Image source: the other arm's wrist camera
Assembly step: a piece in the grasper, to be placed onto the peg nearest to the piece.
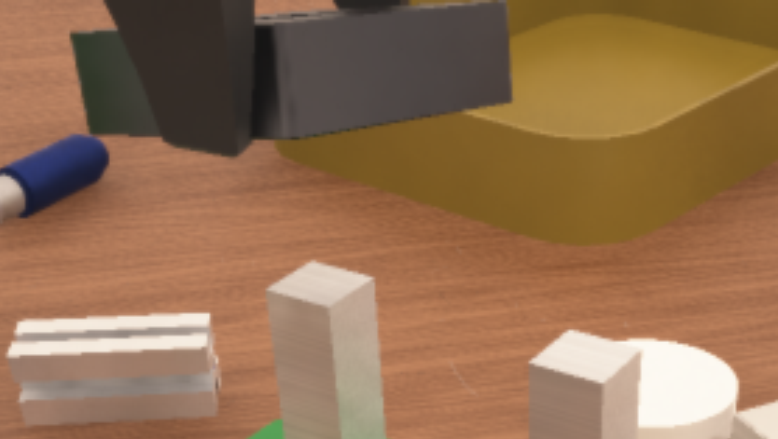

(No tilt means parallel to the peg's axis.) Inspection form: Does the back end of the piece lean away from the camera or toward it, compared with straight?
The back end leans 14° away from the camera.
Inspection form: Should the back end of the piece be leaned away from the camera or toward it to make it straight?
The back end should be leaned 14° toward the camera.
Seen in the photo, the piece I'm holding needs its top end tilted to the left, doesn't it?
No
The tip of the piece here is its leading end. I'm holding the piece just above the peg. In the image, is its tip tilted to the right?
Yes
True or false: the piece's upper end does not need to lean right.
false
